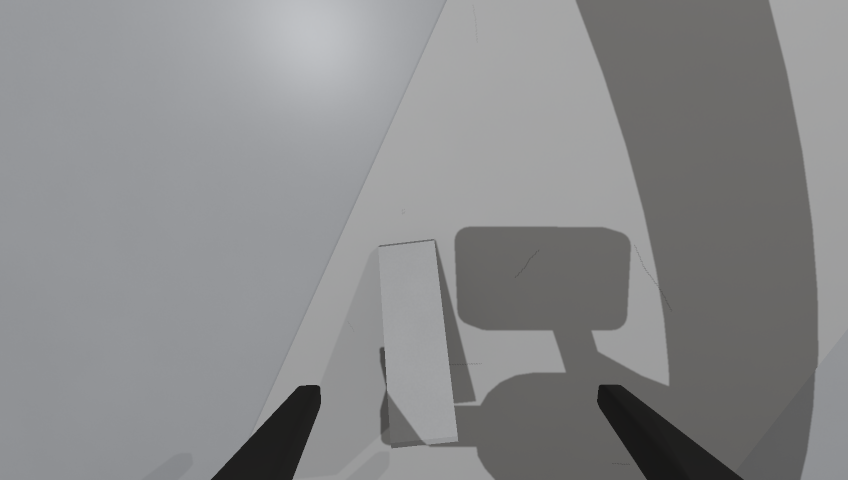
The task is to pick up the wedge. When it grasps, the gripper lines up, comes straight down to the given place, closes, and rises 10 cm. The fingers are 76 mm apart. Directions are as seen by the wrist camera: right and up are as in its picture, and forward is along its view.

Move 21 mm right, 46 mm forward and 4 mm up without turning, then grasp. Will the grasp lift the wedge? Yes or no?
No

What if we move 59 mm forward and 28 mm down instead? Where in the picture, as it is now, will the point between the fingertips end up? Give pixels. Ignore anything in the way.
(446, 404)
